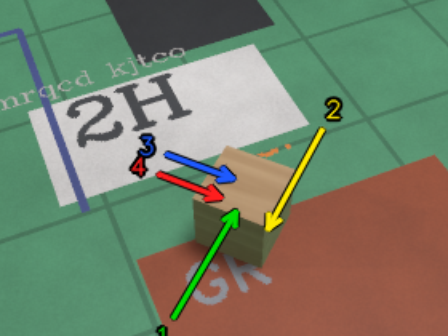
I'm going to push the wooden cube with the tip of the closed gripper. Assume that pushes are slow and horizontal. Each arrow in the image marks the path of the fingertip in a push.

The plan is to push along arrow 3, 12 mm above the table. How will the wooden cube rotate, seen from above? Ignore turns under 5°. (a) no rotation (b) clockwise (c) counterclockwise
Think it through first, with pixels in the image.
The push goes from [167, 154] to [232, 178].
In the image, it goes mostly right.
The center of mass is at [243, 207]. Projected to the push's height, it's at [244, 203].
The push's line passes above the center of mass.
Pushing right, above the center of mass, turns it clockwise.
Answer: b
